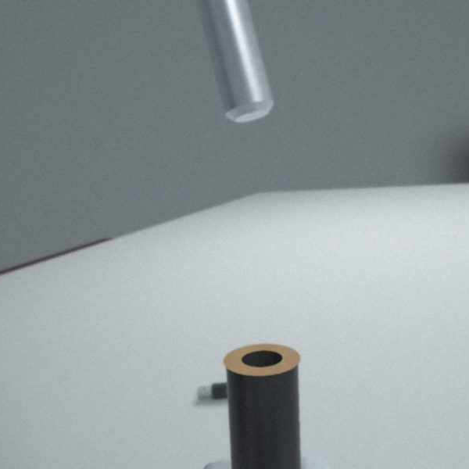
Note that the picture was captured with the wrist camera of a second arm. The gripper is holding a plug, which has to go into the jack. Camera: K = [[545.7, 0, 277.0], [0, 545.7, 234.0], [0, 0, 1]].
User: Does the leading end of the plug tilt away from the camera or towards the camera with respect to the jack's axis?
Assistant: Towards

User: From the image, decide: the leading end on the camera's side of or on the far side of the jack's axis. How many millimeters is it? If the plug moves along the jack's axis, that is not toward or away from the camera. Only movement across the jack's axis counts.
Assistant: 14.5 mm to the camera's side

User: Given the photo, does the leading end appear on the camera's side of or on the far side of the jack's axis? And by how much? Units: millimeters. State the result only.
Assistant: 14.5 mm to the camera's side

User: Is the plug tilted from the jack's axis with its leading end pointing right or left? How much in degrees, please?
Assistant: 12 degrees right

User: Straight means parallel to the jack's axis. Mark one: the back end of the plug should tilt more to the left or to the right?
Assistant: right

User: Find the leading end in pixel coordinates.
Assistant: (251, 116)

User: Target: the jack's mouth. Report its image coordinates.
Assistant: (262, 358)

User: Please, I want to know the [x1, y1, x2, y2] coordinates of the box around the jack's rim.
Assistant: [241, 350, 282, 367]

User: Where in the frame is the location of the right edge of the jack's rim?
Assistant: (282, 357)

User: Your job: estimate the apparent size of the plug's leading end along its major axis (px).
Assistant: 35

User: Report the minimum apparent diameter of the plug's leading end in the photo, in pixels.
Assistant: 7

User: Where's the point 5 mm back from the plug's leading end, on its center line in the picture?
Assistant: (235, 55)

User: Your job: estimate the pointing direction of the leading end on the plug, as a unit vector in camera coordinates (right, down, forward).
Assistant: [0.25, 0.97, 0.01]

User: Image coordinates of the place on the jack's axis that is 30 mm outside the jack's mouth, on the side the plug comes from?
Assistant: (251, 90)

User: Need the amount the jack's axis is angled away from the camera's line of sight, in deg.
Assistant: 67

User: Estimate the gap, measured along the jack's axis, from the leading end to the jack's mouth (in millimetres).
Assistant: 26.9

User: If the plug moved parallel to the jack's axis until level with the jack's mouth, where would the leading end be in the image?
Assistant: (264, 425)

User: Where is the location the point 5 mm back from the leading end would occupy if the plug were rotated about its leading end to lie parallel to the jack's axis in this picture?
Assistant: (249, 51)
